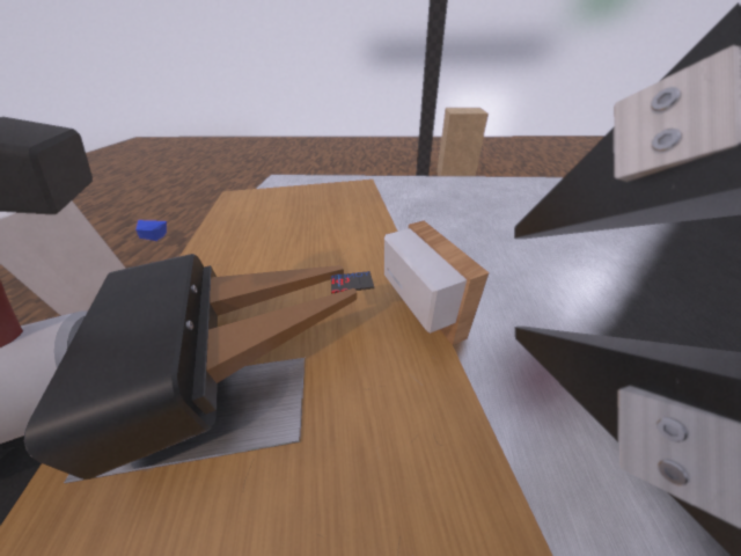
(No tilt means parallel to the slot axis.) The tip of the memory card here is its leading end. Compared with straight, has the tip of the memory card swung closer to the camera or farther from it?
closer
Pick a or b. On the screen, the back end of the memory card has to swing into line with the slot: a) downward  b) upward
a
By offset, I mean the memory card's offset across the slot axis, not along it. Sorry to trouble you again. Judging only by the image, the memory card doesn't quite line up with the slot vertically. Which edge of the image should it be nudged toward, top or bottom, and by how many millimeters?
Bottom, 4.2 mm
